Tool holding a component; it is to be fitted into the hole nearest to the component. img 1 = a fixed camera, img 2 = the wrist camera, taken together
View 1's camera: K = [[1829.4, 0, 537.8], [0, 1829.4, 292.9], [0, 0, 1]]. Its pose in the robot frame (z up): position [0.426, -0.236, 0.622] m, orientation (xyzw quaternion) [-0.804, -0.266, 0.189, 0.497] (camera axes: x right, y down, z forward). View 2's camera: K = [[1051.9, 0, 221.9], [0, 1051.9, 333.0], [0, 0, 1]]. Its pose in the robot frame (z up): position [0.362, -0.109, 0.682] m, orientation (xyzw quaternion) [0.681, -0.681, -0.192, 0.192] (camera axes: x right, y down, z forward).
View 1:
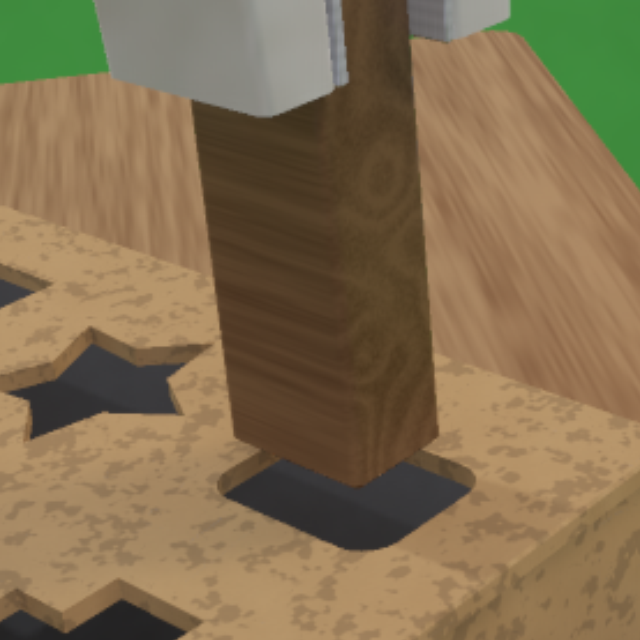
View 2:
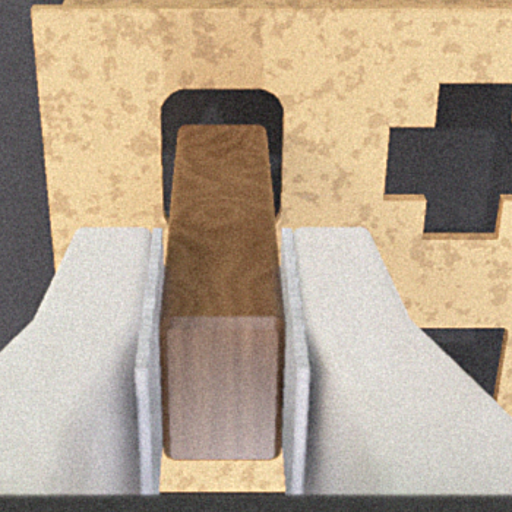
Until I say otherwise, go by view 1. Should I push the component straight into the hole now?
Yes. It's lined up and straight, so slide it straight in.

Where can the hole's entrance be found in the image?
[346, 481]

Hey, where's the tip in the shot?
[336, 441]

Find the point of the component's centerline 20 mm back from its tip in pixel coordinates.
[320, 286]

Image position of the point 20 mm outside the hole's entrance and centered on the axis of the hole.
[330, 329]

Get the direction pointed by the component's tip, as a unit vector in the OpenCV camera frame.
[0.04, 0.90, 0.44]

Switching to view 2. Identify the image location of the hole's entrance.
[222, 164]

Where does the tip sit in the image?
[222, 180]

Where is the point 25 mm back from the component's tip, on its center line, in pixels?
[222, 247]

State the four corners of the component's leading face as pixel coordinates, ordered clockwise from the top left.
[183, 128], [260, 128], [258, 230], [185, 230]

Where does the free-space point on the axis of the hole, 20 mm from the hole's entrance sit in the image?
[222, 213]

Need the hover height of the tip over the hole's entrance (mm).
5.1

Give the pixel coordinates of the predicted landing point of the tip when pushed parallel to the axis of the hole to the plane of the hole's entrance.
[222, 169]

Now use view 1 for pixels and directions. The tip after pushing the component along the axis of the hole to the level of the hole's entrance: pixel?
[340, 479]

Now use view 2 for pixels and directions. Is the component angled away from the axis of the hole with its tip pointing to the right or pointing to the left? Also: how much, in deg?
0 degrees
